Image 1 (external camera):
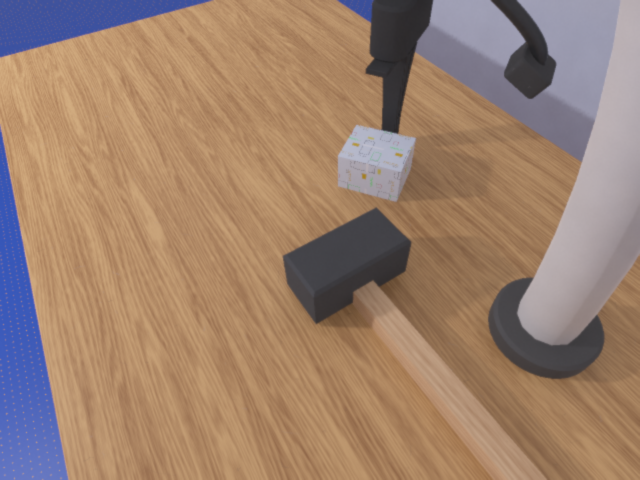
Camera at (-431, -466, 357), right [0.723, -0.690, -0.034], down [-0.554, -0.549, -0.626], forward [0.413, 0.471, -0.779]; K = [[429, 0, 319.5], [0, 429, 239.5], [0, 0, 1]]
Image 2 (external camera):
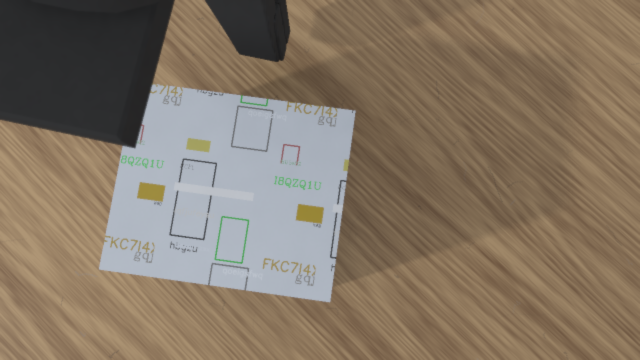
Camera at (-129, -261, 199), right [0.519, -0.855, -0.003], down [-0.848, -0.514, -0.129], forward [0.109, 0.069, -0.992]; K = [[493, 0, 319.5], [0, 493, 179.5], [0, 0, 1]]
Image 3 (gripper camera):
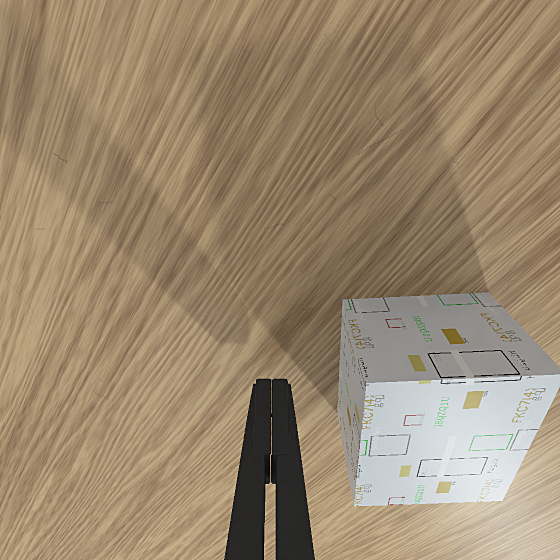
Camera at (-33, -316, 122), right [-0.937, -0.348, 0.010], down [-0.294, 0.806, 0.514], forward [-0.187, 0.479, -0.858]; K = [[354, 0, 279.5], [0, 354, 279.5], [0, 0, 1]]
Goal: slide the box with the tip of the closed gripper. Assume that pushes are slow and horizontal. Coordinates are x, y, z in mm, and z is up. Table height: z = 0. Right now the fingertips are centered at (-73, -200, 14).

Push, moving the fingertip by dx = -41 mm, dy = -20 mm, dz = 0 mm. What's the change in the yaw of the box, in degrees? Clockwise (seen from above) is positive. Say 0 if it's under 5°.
0

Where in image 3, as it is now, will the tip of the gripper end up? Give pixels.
(376, 384)
